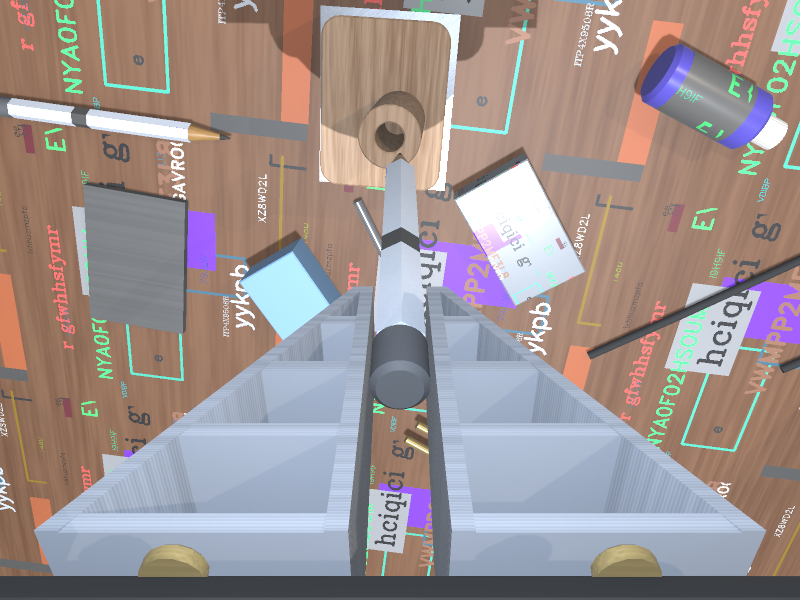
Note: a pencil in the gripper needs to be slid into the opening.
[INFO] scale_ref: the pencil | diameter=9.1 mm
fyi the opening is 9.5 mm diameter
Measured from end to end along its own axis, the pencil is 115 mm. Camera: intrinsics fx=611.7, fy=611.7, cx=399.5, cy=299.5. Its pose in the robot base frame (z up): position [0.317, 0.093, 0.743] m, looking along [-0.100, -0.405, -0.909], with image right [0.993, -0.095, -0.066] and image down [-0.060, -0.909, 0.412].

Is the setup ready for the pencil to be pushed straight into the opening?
No. Swing the pencil's tail end 4 degrees to the left and 6 degrees toward the top of the picture, pivoting on its leading end. Move the pencil 4 mm to the left and 3 mm toward the top of the picture. Then guide it straight in.
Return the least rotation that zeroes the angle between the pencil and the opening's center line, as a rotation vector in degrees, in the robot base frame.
[-6, -3, 0]
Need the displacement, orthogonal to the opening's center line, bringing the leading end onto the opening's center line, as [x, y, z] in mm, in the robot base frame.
[-3.8, 3.5, 0.0]
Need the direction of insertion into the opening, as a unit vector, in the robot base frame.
[0.00, 0.00, -1.00]
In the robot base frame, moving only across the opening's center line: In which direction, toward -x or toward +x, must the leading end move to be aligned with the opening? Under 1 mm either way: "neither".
-x
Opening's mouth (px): [389, 137]
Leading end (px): [399, 154]
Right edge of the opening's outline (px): [404, 137]
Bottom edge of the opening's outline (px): [389, 152]
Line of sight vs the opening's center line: 11 degrees
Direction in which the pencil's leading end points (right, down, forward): [0.00, -0.50, 0.86]
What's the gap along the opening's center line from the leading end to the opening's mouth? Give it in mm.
Can't tell exactly when looking along the axis: about 6 to 28 mm. A look from the side would settle it.
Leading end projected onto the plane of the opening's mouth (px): [402, 147]
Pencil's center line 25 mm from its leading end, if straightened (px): [393, 172]
